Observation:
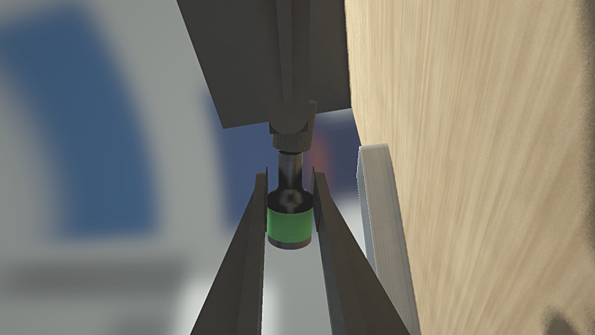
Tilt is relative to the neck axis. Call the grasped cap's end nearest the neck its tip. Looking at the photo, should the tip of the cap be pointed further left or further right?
It should be pointed further right.
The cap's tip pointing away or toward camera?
away
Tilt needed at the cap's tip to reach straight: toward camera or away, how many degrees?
Toward, 6°
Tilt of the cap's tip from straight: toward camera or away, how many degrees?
Away, 6°
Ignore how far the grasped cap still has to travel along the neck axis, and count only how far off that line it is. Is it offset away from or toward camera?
Toward
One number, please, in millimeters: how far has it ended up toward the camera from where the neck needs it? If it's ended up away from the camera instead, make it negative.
+7.8 mm
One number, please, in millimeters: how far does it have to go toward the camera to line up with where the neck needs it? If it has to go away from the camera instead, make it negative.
-7.8 mm
